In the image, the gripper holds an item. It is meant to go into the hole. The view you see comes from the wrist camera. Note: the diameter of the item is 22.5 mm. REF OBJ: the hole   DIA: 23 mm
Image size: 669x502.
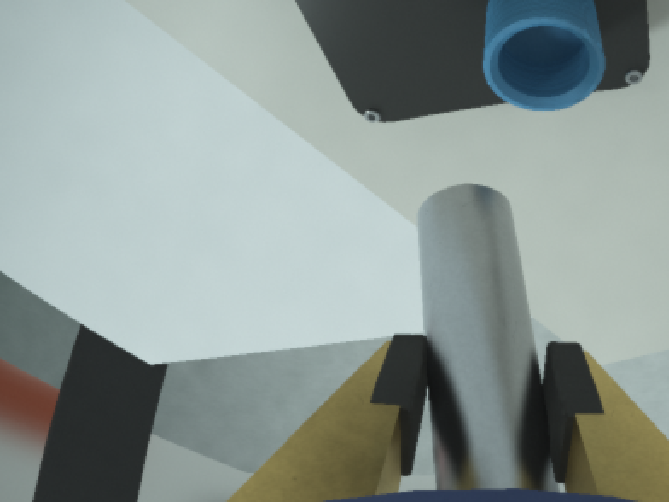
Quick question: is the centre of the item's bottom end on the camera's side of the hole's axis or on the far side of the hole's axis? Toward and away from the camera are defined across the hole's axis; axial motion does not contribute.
far side
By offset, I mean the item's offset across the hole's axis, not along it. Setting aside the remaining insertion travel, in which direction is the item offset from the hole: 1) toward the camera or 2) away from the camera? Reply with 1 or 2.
2
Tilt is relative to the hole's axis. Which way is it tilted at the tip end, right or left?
left
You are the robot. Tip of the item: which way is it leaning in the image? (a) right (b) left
b
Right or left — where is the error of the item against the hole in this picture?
Left
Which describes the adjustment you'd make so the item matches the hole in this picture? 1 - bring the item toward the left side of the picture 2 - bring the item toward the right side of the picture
2
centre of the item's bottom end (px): (463, 209)
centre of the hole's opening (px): (544, 67)
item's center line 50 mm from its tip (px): (487, 410)
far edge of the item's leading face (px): (465, 233)
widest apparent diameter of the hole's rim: 93 px
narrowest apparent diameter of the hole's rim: 72 px
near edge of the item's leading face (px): (462, 184)
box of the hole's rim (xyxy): [497, 30, 590, 102]
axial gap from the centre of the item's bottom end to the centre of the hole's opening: 30.6 mm
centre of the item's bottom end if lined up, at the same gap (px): (548, 156)
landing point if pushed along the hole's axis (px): (470, 121)
